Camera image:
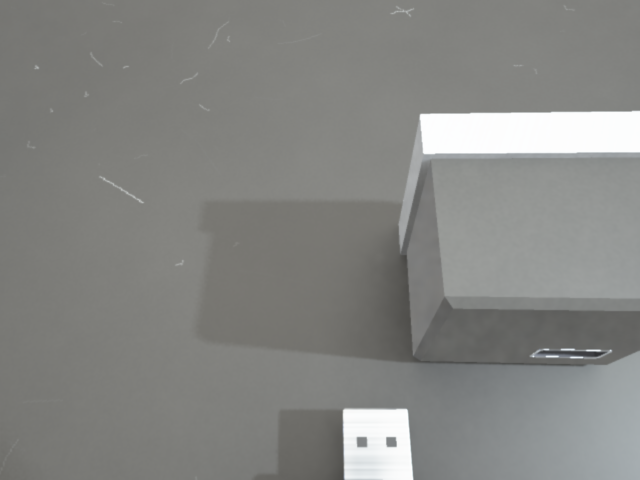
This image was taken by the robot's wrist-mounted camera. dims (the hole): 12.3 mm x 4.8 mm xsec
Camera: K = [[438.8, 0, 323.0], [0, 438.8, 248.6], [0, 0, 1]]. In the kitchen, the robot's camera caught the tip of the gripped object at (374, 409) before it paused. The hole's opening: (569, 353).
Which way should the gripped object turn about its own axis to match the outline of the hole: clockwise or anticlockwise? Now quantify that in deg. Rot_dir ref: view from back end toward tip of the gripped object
Anticlockwise, 0.4°
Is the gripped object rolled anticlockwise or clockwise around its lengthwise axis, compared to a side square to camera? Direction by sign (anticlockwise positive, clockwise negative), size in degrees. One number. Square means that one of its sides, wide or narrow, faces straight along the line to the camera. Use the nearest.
-3.7
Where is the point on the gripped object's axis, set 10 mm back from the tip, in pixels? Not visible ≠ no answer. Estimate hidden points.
(377, 468)
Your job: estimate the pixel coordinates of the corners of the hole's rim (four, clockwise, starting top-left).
(531, 356), (541, 349), (609, 351), (596, 357)
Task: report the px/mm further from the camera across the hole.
1.6
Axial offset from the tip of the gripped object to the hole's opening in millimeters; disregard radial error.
10.8 mm
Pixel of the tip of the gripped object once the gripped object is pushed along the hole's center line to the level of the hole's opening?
(373, 353)
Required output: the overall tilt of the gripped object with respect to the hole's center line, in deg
1.9°
